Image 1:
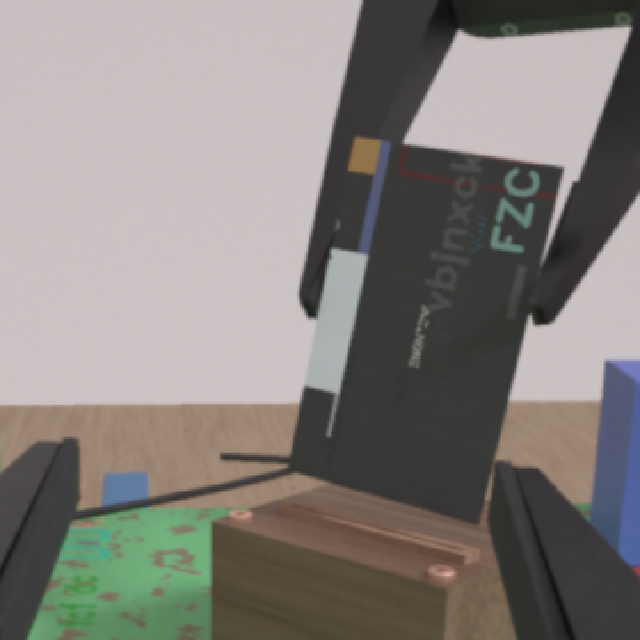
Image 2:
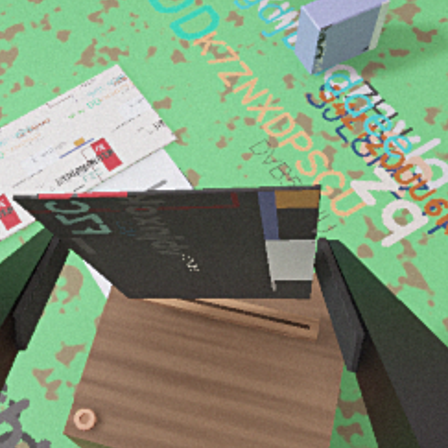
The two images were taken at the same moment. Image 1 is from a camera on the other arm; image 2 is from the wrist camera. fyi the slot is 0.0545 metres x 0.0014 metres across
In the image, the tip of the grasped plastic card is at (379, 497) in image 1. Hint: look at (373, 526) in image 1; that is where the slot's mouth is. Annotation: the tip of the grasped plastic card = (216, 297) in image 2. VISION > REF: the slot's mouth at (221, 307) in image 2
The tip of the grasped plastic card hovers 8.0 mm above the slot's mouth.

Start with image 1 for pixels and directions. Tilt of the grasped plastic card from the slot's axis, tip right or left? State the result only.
left

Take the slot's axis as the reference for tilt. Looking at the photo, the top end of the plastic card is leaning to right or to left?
right

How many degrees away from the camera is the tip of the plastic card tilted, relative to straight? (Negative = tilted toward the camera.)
-6°

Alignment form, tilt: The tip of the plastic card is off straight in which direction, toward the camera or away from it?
The tip is off straight by 6° toward the camera.

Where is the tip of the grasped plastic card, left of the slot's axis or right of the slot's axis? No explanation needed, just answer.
right

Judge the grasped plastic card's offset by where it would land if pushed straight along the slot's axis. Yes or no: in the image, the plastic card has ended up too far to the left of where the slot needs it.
No

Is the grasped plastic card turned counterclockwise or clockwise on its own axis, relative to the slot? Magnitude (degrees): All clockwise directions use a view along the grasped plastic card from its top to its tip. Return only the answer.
counterclockwise, 12°

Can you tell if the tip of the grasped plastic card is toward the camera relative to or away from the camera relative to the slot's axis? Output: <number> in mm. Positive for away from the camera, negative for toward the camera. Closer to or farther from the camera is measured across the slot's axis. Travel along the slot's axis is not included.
-0.5

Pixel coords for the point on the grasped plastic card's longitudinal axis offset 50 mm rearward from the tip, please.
(422, 300)

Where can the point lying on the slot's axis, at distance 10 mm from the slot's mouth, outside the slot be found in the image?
(374, 488)

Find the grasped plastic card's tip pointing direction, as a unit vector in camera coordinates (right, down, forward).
[-0.18, 0.96, 0.23]

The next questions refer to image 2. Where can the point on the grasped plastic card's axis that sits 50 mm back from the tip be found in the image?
(191, 250)

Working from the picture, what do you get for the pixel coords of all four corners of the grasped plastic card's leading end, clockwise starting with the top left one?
(133, 295), (305, 296), (305, 299), (133, 298)

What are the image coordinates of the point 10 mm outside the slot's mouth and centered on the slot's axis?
(221, 295)

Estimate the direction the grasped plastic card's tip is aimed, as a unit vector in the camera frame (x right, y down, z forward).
[0.20, 0.25, 0.95]

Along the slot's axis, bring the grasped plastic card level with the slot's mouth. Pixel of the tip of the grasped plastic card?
(216, 307)

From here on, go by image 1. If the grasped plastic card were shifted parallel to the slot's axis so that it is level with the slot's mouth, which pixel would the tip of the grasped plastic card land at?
(378, 527)

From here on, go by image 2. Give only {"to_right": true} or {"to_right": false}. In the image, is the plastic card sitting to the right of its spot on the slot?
{"to_right": false}

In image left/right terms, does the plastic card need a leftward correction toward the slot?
No
